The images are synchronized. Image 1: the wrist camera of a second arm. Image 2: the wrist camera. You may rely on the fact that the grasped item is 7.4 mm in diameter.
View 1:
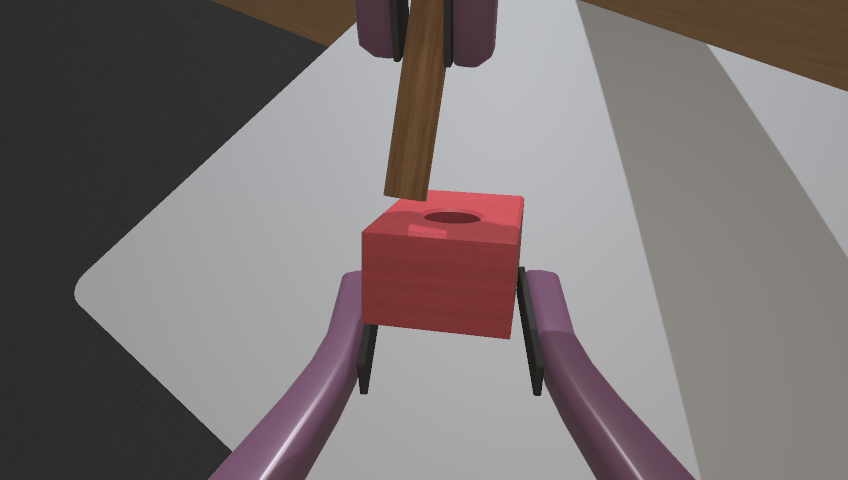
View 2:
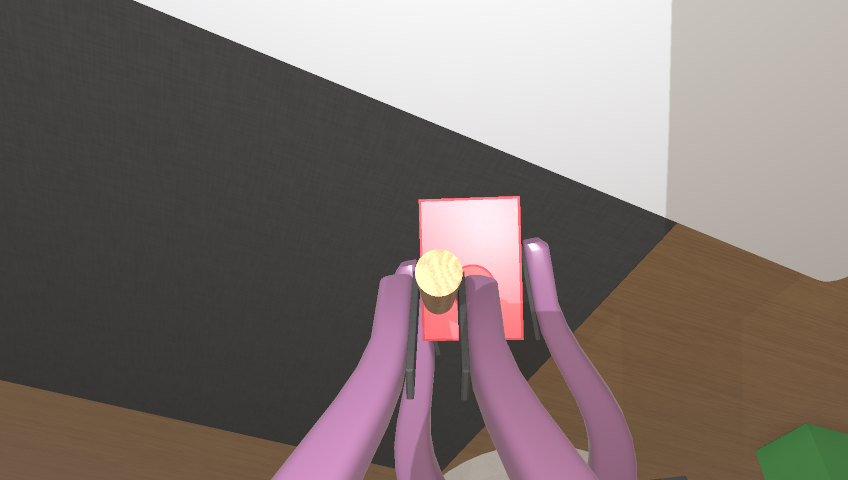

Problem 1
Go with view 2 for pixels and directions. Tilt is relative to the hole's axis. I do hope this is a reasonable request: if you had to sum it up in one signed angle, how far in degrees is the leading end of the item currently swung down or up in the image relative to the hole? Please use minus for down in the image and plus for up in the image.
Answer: -12°

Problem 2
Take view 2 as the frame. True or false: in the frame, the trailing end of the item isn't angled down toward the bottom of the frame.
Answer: True

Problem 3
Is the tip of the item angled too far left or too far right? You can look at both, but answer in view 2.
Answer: Too far left

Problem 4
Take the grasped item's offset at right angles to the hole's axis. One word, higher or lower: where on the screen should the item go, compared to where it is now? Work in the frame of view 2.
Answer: higher

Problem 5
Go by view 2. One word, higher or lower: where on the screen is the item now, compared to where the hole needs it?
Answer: lower

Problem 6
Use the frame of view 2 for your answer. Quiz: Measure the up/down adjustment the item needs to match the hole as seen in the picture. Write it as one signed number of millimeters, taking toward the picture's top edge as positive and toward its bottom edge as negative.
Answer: +2.4 mm

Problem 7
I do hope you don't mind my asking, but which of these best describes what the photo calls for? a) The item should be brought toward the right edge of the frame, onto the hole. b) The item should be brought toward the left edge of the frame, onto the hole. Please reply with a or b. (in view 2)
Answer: a

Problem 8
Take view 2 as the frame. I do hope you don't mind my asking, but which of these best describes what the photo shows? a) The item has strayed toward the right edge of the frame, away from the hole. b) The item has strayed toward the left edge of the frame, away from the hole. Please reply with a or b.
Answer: b

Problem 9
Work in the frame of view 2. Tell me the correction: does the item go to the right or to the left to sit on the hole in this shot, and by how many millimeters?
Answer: To the right, 7.9 millimeters
